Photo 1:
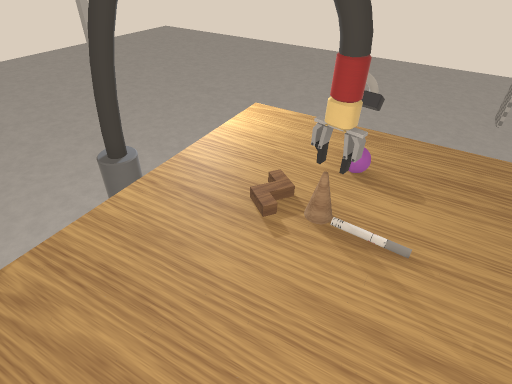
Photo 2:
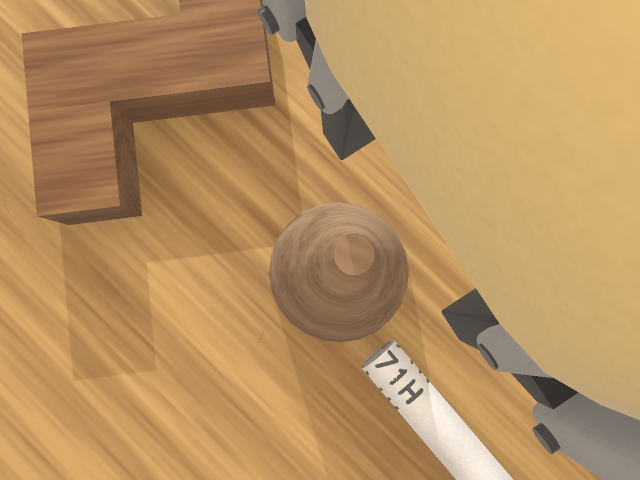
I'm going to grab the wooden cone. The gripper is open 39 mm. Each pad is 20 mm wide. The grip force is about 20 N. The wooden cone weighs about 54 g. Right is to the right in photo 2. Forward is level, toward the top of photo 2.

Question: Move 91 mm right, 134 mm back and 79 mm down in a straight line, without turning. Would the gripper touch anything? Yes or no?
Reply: No
